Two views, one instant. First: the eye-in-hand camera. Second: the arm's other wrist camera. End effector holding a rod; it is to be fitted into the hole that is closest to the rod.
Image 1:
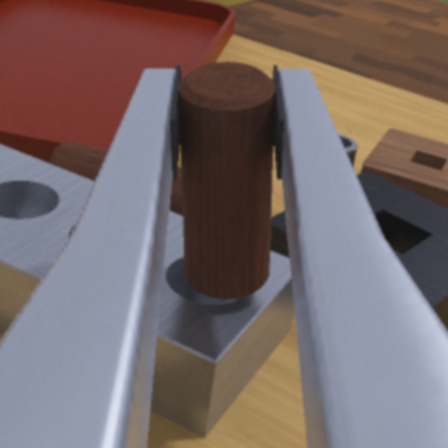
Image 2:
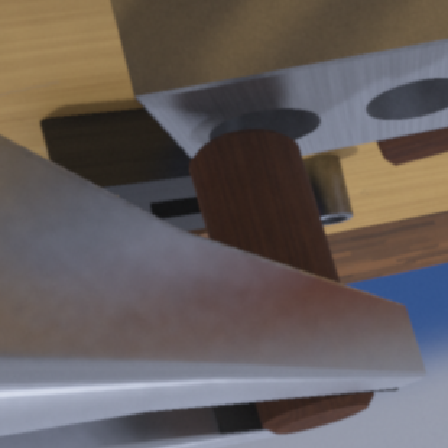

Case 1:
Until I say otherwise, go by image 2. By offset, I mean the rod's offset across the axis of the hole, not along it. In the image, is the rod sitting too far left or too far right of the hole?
Left

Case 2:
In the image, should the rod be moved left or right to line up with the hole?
Right

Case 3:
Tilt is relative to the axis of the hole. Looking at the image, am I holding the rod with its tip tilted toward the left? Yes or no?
Yes

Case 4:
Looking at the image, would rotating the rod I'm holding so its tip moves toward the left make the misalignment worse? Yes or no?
Yes

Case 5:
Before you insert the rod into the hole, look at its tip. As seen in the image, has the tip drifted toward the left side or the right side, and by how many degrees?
The left side, 2.4 degrees

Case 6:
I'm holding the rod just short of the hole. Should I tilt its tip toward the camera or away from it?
Toward the camera.

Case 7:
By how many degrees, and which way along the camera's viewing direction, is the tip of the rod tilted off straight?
9.2° away from the camera
